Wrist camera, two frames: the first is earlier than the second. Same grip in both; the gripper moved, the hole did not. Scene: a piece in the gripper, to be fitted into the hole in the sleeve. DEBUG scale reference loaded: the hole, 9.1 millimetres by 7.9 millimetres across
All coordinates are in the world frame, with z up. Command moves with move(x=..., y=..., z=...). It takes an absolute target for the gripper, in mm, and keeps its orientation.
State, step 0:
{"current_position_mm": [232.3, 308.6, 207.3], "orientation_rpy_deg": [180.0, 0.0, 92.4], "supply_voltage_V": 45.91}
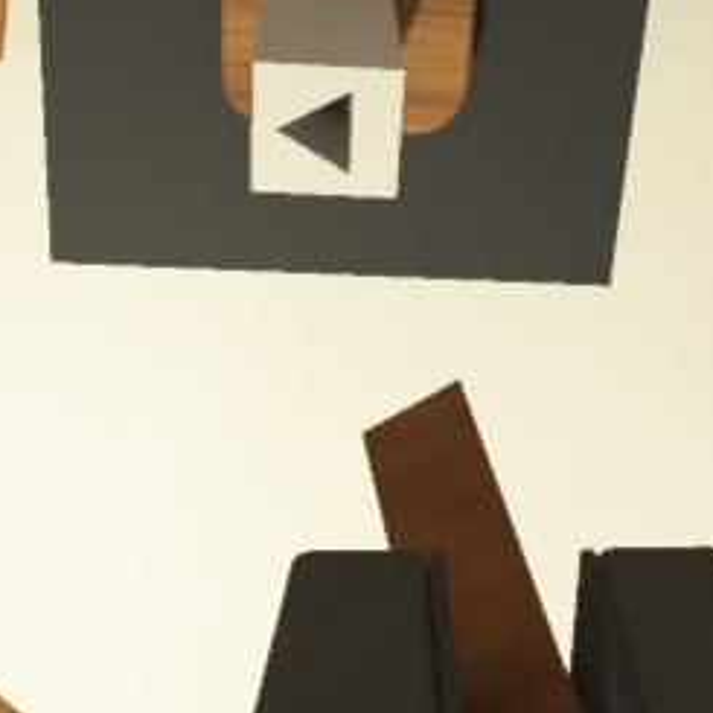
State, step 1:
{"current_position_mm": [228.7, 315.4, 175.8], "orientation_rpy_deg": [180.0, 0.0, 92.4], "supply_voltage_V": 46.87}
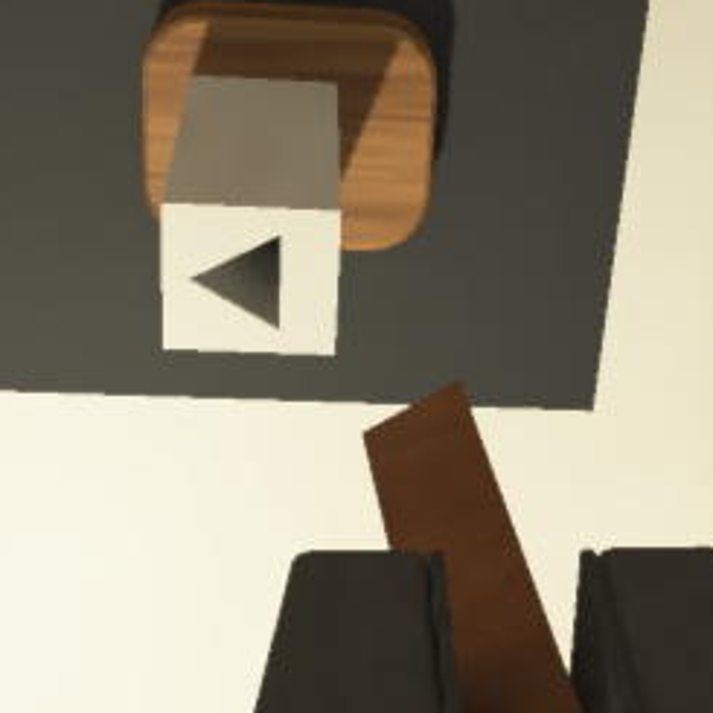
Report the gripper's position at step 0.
[232.3, 308.6, 207.3]

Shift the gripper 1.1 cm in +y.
move(x=228.7, y=326.4, z=175.8)
